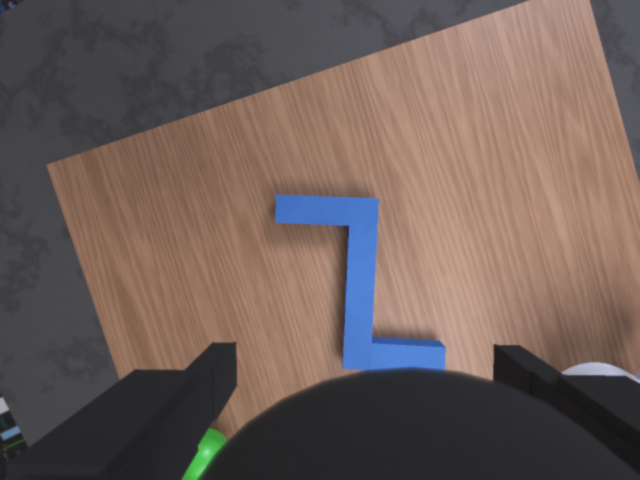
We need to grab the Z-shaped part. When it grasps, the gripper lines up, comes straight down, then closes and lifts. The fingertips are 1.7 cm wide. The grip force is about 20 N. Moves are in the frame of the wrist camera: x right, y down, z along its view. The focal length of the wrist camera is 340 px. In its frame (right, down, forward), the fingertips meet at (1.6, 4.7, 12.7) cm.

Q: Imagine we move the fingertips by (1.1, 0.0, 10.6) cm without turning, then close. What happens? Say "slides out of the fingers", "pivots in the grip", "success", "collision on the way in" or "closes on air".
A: success
